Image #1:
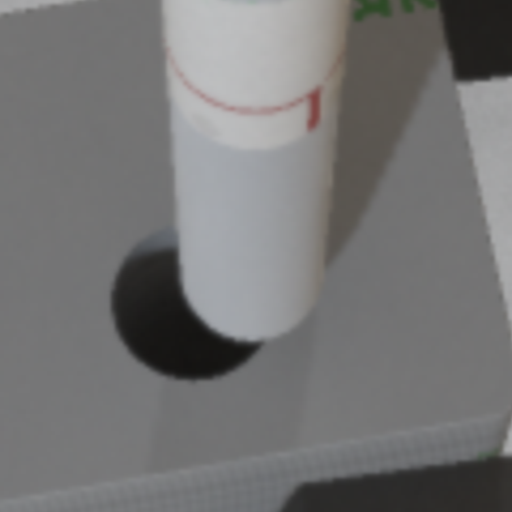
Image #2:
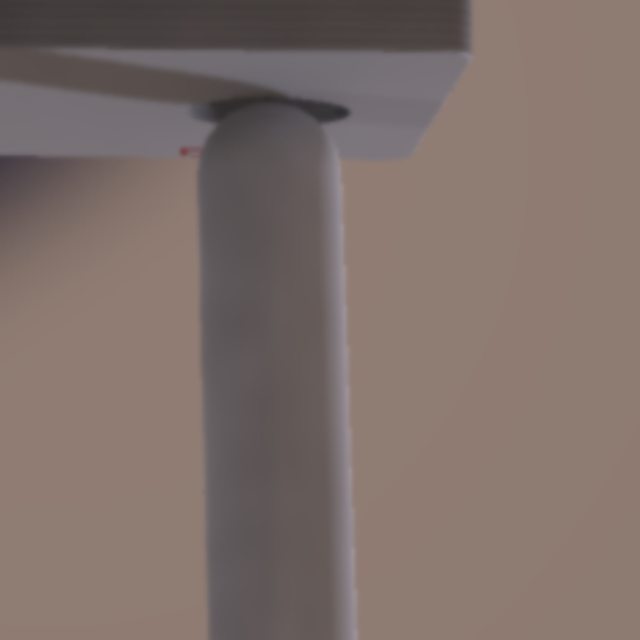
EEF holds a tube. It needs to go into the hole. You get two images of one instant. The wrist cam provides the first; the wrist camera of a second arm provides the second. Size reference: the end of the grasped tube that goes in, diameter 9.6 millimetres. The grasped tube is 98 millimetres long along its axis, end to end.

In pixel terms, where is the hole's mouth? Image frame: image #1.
(193, 301)

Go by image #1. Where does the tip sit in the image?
(252, 286)

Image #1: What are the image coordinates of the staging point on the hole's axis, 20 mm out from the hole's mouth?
(190, 211)

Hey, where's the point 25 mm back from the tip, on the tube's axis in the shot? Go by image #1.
(253, 184)

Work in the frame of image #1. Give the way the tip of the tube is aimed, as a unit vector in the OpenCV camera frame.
[0.08, 0.28, 0.96]

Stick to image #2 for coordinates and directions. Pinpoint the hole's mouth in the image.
(268, 112)

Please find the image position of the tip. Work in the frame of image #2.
(266, 104)

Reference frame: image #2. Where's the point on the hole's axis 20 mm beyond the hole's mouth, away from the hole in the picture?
(266, 404)

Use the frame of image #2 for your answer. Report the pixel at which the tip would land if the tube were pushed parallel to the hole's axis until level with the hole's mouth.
(266, 101)

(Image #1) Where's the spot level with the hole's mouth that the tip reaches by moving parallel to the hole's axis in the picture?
(252, 287)

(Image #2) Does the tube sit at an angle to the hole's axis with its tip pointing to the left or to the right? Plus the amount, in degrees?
2° left

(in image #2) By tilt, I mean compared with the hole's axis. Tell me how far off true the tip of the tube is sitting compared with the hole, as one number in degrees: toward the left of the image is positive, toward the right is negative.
2°

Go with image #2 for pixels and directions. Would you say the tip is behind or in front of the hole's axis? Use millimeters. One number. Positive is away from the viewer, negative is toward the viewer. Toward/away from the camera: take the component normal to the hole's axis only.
-4.1

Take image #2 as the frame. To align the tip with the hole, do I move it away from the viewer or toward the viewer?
away

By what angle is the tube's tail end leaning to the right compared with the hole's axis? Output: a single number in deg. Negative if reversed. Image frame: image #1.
0

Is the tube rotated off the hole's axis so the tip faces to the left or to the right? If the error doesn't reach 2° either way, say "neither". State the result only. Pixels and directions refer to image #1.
neither
